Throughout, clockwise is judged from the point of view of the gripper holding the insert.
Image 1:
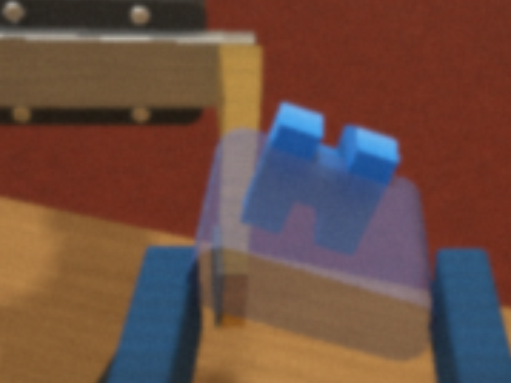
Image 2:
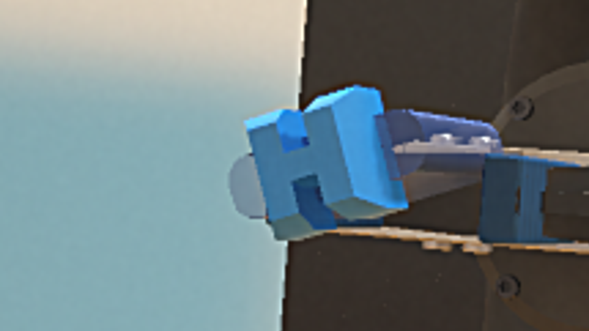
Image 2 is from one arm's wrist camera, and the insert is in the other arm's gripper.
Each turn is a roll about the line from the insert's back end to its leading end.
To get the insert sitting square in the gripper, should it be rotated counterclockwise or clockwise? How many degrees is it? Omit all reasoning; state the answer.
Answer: 20° counterclockwise

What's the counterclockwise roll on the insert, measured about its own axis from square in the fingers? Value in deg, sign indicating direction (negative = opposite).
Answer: -20
